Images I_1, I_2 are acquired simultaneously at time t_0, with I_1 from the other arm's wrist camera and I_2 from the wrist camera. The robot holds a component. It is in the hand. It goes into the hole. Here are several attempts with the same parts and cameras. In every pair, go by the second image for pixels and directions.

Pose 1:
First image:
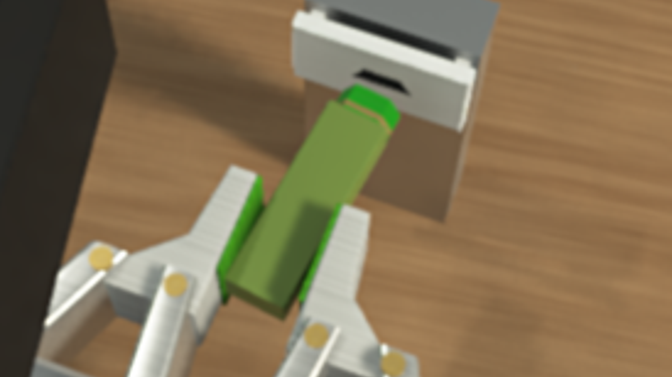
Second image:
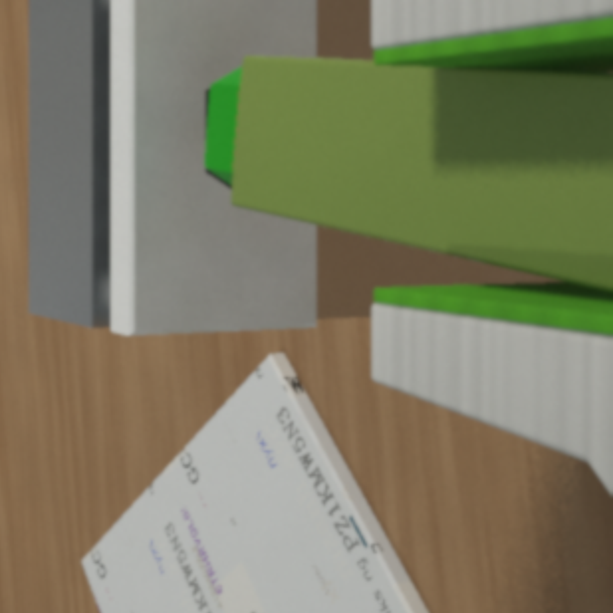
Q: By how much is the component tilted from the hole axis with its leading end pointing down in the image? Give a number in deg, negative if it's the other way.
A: -7
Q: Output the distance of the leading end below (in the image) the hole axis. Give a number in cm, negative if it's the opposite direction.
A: -0.06
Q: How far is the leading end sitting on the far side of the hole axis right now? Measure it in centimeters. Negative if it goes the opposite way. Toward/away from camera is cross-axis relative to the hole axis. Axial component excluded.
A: -0.50
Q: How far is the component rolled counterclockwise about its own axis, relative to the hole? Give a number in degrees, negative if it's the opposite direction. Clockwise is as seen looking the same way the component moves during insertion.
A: 0
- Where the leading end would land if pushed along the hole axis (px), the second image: (185, 128)

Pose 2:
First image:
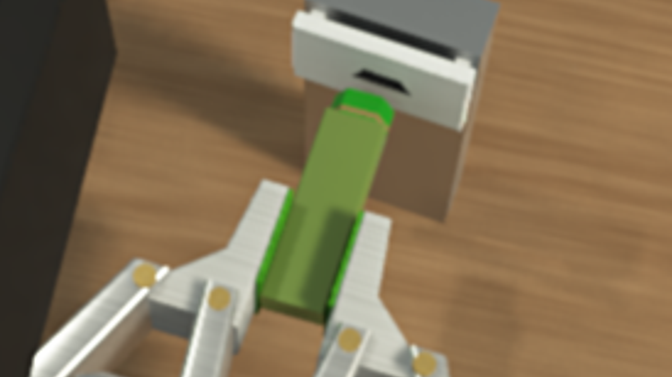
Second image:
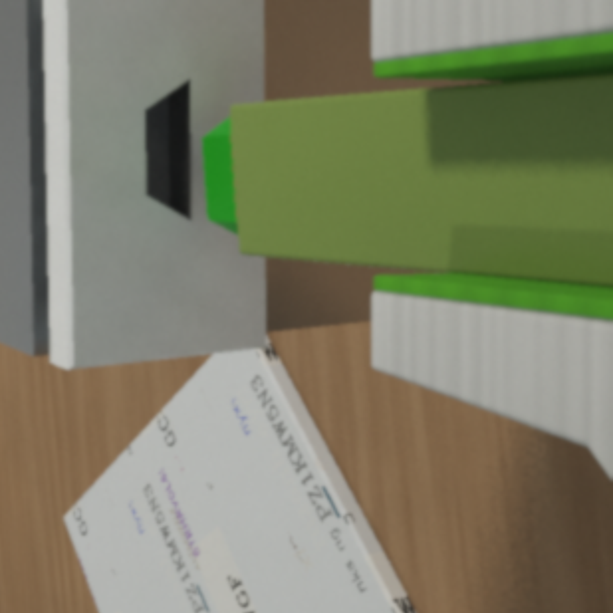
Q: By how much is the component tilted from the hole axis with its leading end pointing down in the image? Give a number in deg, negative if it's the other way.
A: 3
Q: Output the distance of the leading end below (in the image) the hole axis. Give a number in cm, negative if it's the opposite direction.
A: 0.21
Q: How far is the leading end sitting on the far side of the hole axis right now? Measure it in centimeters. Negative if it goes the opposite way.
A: 0.46
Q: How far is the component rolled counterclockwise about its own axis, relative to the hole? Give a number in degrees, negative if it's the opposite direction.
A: 1
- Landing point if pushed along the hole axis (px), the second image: (205, 174)

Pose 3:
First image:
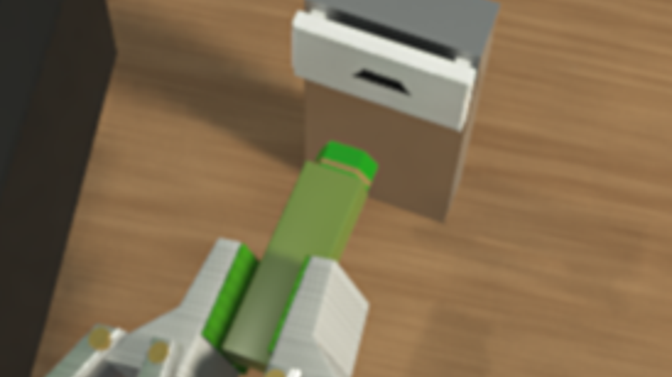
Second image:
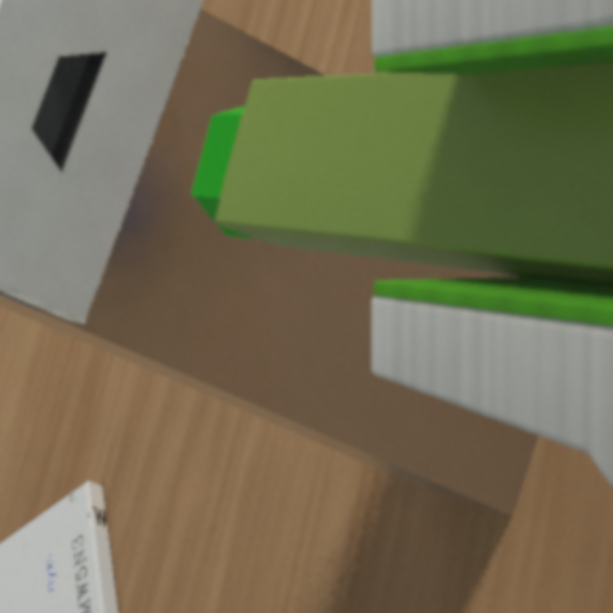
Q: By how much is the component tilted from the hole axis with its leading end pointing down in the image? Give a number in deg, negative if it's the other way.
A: -2
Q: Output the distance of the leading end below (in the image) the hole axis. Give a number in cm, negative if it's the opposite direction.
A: 0.72
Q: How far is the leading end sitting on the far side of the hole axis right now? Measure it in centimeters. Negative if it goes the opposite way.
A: 0.90
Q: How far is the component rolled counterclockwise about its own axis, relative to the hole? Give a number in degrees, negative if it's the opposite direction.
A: 7
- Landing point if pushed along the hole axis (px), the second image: (141, 163)

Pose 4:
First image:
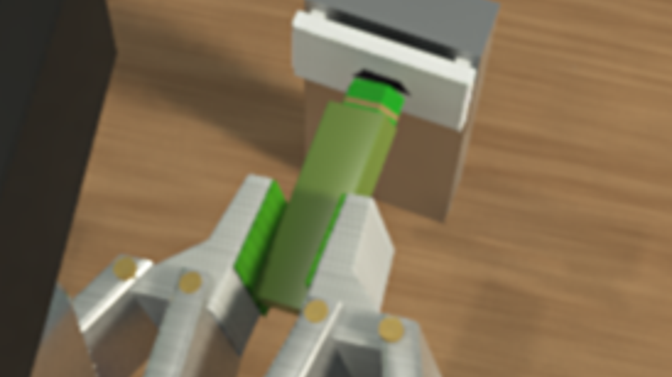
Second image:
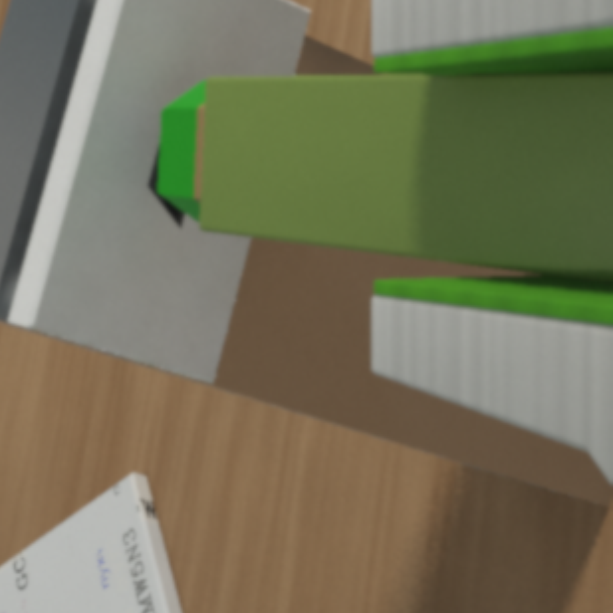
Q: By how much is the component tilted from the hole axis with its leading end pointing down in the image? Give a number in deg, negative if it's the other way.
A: -2
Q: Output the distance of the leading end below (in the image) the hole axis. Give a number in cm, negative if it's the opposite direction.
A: -0.02
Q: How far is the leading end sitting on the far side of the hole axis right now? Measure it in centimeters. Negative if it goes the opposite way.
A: -0.30
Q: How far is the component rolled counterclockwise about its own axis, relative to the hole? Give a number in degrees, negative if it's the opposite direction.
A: 17
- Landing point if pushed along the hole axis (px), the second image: (154, 151)
